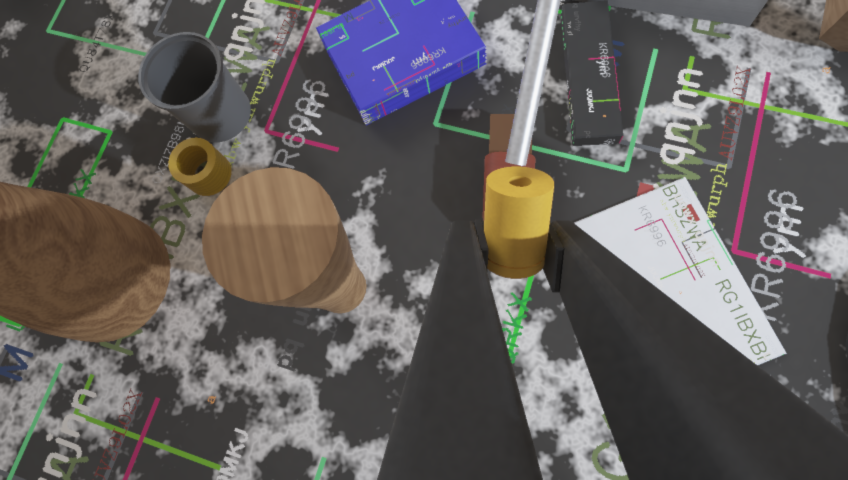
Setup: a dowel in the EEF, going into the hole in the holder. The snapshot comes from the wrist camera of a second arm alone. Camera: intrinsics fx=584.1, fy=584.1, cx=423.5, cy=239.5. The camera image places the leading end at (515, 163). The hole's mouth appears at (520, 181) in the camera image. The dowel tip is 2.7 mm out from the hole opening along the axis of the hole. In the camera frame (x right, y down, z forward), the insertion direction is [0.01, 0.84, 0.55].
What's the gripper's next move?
Swing the dowel's rear end 7° left and 20° toward the camera, pivoting on its leading end. Move the dowel 1.5 mm right and 4.1 mm toward the camera. Then guide it straight in.
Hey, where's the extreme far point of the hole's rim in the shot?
(520, 176)
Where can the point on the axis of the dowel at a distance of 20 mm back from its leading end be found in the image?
(532, 80)
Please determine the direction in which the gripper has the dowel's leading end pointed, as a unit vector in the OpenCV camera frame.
[-0.16, 0.96, 0.24]
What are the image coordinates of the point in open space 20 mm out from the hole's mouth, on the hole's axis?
(527, 101)
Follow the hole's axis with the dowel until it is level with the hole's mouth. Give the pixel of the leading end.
(514, 173)
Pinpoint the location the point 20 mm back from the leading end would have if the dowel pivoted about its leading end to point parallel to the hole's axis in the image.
(522, 83)
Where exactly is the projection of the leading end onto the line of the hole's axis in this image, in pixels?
(520, 171)
